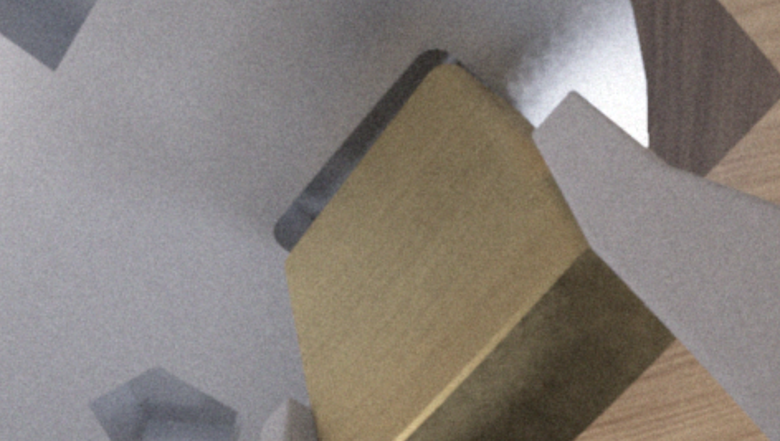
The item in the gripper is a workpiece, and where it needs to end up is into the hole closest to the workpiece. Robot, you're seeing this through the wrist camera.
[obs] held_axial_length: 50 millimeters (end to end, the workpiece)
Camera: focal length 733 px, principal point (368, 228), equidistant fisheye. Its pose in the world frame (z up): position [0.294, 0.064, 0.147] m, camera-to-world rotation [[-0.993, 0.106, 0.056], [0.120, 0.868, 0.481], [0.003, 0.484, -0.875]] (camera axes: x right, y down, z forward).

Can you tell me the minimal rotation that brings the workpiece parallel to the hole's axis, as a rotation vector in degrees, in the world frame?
[4, 11, 0]

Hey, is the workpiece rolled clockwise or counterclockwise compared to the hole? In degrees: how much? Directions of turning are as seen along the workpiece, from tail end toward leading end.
2 degrees counterclockwise

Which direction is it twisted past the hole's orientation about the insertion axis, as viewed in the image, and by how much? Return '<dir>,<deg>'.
counterclockwise,2

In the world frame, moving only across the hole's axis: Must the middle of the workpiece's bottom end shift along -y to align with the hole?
Yes

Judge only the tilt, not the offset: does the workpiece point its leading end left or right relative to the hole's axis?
Left

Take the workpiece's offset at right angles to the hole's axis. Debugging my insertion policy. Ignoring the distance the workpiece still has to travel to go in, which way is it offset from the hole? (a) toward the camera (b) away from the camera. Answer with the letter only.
b

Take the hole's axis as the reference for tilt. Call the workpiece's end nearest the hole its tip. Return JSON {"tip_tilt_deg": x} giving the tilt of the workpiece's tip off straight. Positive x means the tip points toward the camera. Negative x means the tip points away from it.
{"tip_tilt_deg": 3}

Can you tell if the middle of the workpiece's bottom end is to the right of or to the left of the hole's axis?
Right

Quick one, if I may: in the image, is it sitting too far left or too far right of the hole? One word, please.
right

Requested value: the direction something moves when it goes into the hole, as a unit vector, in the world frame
[0.00, 0.00, -1.00]

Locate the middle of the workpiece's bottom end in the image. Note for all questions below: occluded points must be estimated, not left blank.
(404, 196)

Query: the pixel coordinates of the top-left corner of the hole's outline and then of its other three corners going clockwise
(432, 38), (529, 119), (358, 298), (264, 236)

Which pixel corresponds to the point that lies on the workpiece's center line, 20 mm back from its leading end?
(439, 266)

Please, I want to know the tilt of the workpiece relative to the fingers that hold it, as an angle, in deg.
11

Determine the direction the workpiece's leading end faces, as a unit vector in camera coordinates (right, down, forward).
[-0.19, -0.51, 0.84]

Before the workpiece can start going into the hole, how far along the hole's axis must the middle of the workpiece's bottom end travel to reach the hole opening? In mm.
6 mm

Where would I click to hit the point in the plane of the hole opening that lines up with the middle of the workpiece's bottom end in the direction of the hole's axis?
(402, 181)

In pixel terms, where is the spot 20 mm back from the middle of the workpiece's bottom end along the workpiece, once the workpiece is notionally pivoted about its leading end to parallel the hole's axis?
(411, 263)
